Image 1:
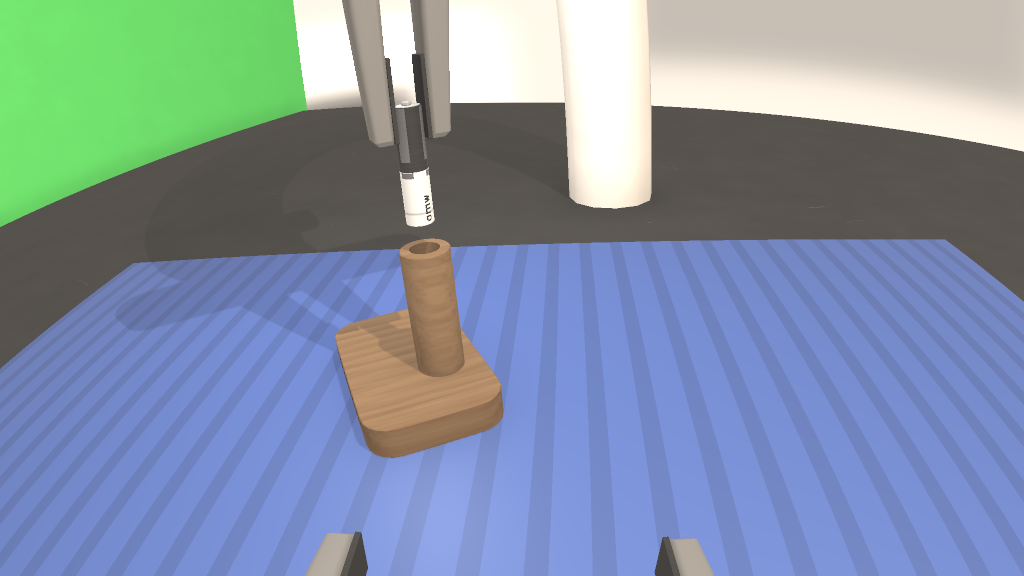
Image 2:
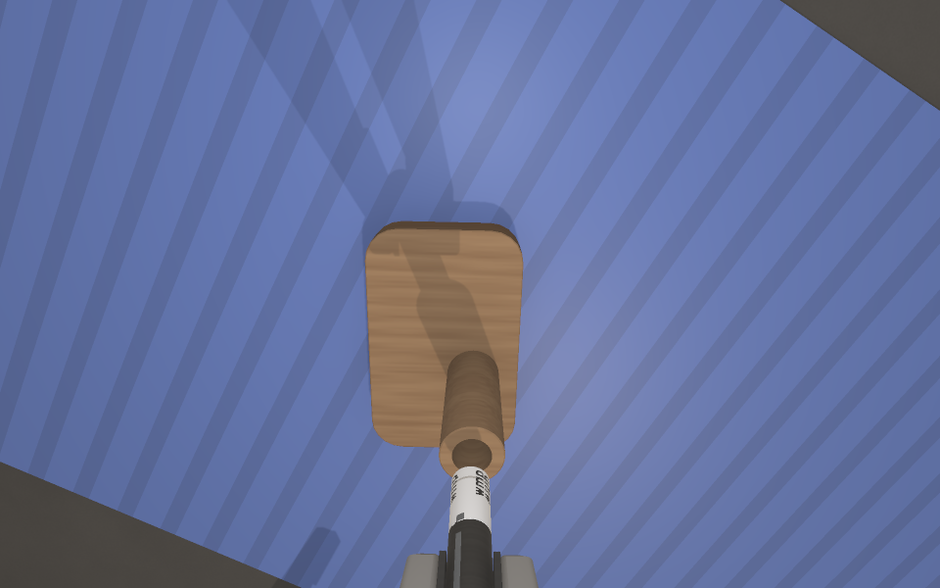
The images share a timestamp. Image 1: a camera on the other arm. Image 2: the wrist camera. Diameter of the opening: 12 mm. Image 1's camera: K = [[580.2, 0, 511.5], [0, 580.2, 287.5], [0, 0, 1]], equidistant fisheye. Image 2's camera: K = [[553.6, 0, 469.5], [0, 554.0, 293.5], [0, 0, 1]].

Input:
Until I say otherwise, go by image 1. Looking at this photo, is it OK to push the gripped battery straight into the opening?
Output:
Not yet. Shift the gripped battery 1 mm further from the camera. Then guide it straight in.
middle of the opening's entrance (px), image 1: (424, 248)
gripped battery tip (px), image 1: (420, 222)
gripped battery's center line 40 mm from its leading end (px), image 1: (407, 116)
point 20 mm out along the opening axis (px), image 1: (417, 197)
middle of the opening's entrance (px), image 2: (471, 456)
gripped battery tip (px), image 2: (470, 481)
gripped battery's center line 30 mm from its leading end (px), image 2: (469, 567)
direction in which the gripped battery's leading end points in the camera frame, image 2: [0.01, -0.33, 0.94]
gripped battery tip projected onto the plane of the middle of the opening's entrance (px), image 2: (470, 458)
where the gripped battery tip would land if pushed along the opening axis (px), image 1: (424, 248)

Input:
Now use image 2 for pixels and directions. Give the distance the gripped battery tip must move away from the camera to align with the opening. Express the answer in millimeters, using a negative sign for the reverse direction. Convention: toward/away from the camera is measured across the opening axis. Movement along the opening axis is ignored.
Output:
-1

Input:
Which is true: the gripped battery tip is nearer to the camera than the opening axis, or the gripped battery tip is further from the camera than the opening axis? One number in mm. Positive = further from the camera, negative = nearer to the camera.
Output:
+1
